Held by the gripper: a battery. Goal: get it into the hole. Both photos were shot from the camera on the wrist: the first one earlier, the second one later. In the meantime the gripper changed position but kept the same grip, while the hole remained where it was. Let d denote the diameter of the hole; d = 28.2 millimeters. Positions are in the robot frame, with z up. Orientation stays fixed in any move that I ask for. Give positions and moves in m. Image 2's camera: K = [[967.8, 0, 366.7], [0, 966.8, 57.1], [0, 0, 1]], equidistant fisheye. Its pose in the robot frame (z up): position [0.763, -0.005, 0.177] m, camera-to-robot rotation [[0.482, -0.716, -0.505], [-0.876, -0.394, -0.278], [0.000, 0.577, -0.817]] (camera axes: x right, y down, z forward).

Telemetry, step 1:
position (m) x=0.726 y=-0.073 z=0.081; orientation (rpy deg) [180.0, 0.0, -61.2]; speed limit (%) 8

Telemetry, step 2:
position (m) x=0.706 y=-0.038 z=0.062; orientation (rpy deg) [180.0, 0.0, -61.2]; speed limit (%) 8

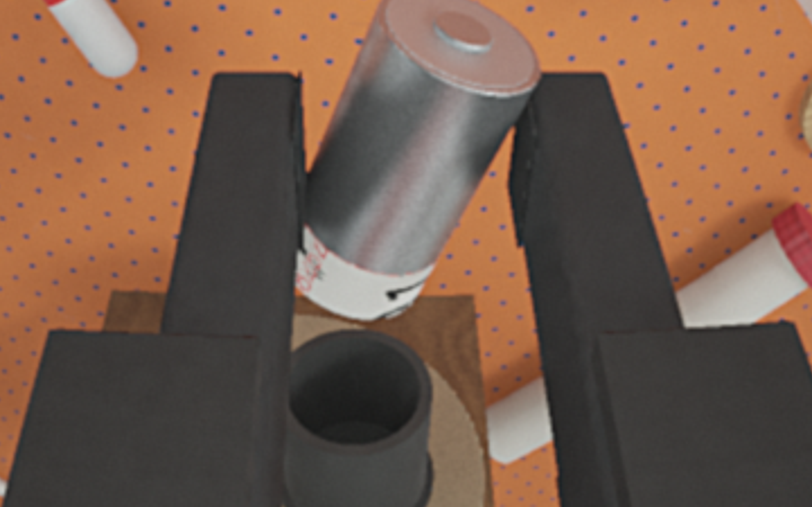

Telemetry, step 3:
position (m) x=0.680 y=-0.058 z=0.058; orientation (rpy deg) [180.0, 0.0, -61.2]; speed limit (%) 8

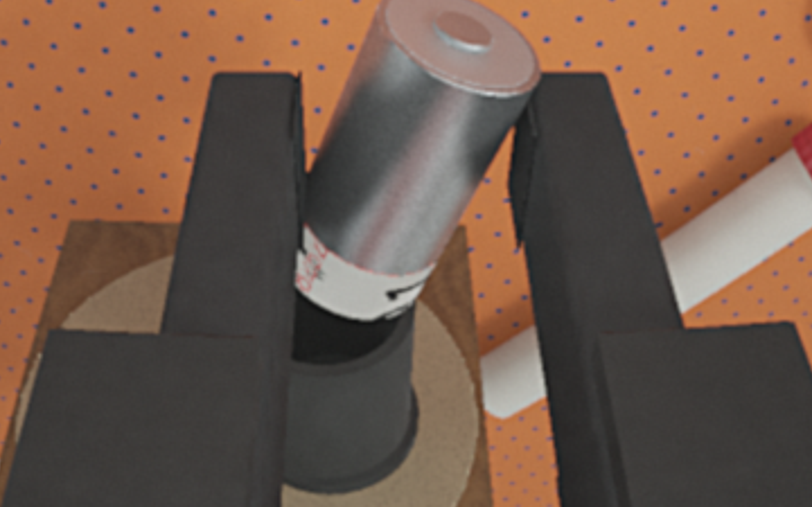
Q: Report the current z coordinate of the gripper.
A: 0.058
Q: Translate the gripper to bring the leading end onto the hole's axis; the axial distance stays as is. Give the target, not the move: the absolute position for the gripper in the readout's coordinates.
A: x=0.678 y=-0.054 z=0.059
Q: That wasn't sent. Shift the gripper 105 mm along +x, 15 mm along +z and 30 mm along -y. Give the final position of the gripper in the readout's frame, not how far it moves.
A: x=0.785 y=-0.088 z=0.073
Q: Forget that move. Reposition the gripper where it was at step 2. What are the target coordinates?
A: x=0.706 y=-0.038 z=0.062
